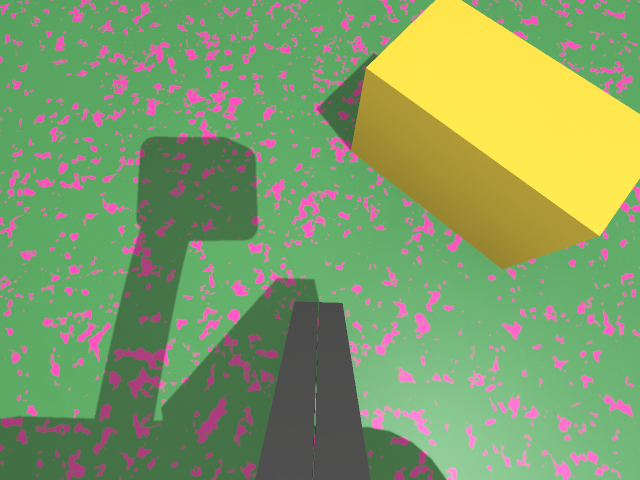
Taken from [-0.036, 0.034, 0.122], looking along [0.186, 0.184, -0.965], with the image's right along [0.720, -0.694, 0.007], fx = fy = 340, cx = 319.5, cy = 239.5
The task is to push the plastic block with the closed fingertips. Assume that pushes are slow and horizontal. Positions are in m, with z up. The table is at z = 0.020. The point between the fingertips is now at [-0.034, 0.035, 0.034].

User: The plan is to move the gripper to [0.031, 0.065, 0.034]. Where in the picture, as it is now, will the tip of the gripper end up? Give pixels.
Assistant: [406, 94]

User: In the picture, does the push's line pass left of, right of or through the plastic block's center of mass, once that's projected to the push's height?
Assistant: Left of it

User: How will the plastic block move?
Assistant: It slides, and turns clockwise by about 35° (seen from above).

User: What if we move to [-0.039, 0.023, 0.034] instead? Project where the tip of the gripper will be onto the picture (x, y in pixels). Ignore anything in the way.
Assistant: [338, 377]

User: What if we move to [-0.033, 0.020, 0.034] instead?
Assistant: [364, 364]

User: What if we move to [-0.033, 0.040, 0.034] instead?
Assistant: [307, 304]

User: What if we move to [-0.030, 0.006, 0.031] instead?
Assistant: [412, 401]
